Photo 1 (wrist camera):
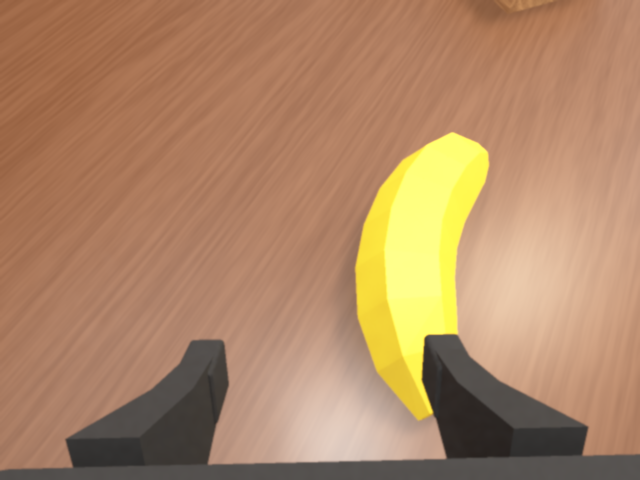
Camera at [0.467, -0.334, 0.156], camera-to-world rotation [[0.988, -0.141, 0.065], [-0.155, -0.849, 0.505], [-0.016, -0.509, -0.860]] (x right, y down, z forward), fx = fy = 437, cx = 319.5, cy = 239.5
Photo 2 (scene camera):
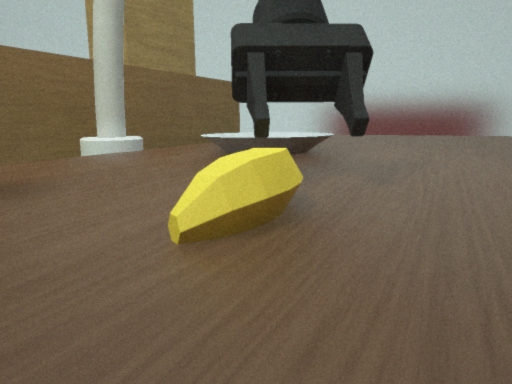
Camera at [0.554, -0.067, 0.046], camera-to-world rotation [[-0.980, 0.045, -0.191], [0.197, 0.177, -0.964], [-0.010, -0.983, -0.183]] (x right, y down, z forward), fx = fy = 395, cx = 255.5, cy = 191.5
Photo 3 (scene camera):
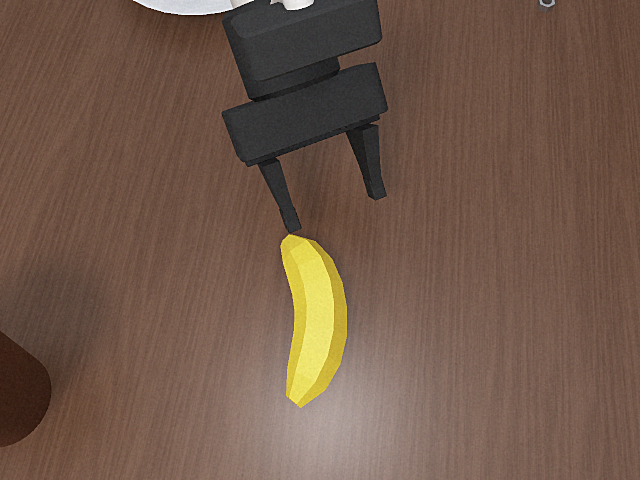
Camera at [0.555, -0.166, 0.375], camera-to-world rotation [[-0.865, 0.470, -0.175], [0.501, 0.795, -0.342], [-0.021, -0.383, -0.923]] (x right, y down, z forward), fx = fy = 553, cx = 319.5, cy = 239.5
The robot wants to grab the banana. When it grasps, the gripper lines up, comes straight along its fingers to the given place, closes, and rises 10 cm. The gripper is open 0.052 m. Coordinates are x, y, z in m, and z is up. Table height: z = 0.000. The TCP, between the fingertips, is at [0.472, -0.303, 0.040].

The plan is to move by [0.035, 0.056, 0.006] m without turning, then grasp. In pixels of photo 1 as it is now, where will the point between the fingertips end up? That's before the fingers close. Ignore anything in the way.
[403, 166]

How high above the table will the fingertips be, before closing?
0.046 m

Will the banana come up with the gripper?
No.

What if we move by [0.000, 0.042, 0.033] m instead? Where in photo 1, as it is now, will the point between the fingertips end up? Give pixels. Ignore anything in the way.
[296, 156]

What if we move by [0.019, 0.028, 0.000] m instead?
[372, 258]
